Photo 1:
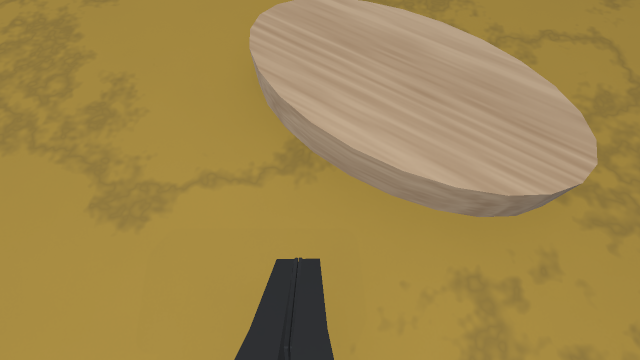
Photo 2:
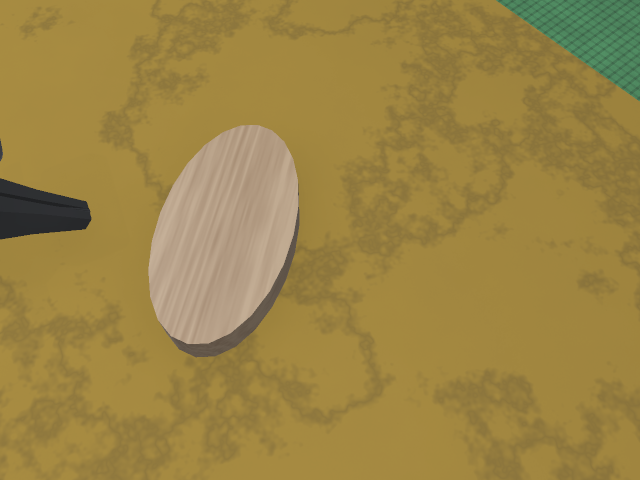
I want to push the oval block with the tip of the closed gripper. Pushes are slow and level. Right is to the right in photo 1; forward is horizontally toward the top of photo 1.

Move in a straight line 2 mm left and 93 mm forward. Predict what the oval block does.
It slides, and turns clockwise by about 25° (seen from above).

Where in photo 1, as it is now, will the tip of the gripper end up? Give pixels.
[301, 46]

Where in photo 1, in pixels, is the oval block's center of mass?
[397, 96]

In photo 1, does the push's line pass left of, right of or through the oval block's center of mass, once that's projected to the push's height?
Left of it
